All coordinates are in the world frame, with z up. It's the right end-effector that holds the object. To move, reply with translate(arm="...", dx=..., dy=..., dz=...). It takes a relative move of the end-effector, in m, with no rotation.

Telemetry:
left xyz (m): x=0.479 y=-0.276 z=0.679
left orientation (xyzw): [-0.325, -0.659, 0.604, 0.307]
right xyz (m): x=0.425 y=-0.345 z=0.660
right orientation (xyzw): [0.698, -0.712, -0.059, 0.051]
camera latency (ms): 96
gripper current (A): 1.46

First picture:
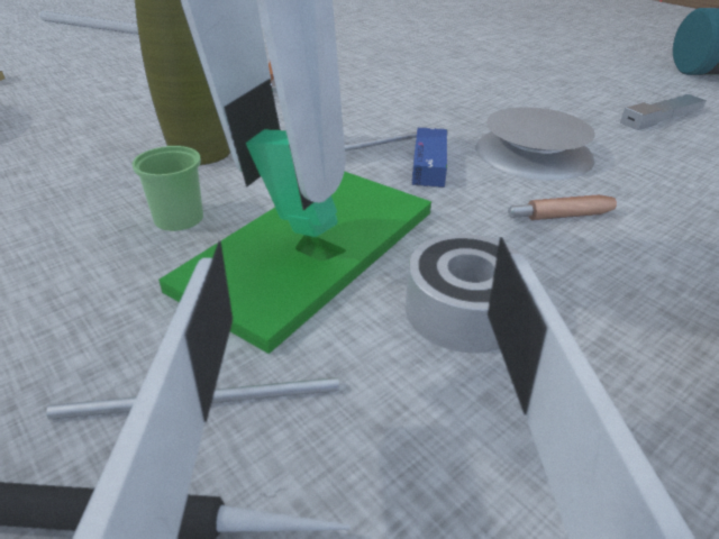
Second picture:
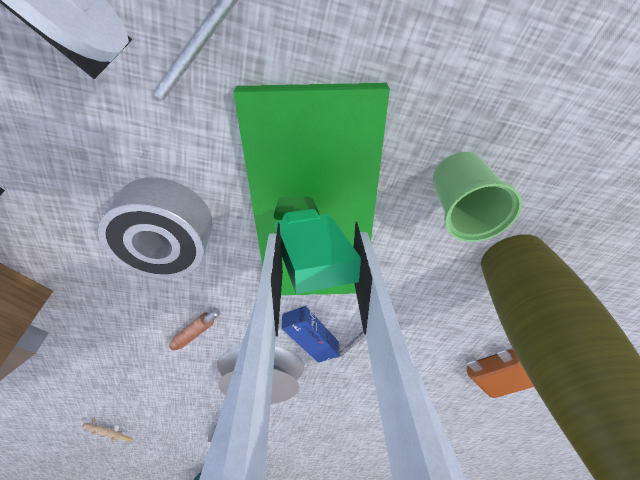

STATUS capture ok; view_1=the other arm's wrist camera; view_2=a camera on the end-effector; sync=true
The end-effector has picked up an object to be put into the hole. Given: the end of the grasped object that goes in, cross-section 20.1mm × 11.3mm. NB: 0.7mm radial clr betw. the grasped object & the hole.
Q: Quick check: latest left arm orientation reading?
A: [-0.325, -0.659, 0.604, 0.307]
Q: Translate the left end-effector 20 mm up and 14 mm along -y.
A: translate(arm="left", dx=0.000, dy=-0.014, dz=0.020)
